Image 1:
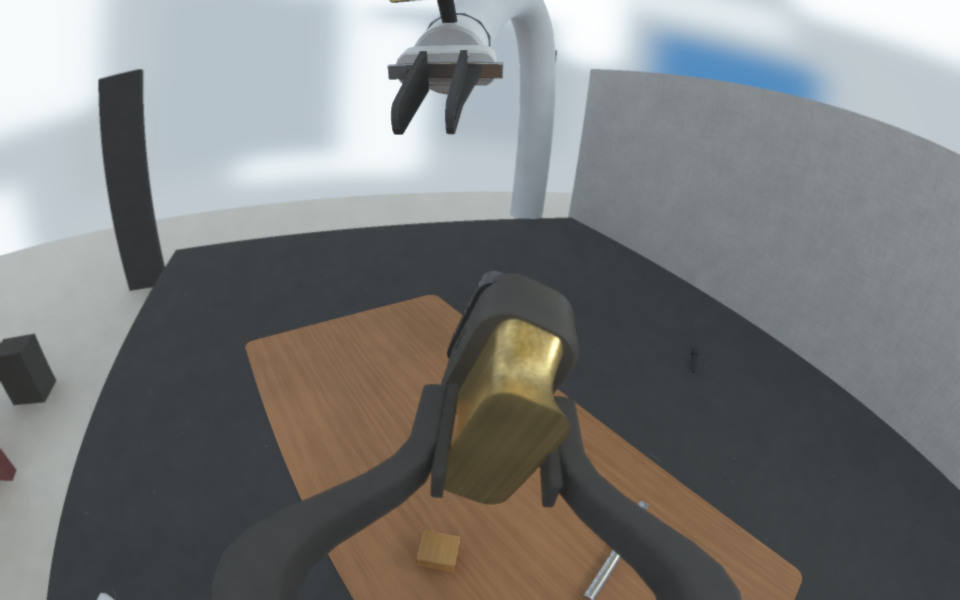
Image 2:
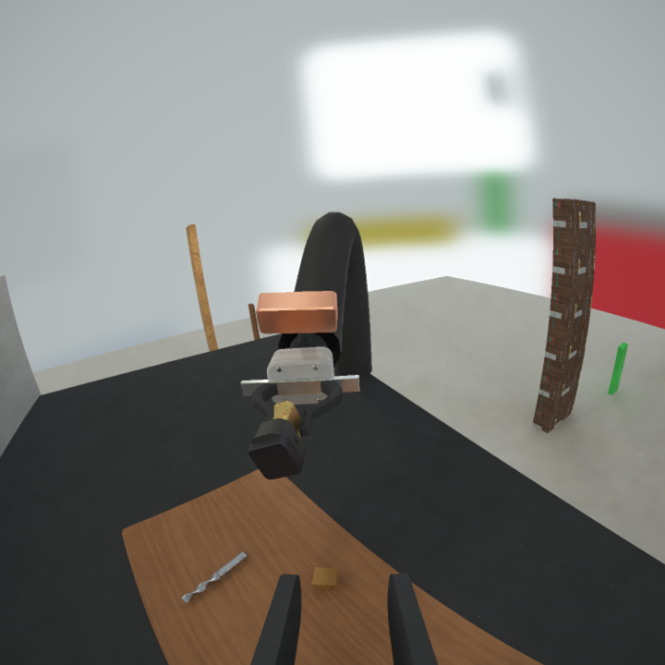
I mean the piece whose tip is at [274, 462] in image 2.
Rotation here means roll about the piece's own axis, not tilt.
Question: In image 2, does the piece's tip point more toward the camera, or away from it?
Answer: toward

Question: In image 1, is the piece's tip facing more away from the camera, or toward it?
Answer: away

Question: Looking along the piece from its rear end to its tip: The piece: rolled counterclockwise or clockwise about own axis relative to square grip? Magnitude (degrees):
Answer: 19.2° clockwise

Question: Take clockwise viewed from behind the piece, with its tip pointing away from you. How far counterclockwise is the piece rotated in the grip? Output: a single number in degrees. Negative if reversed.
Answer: -19.2
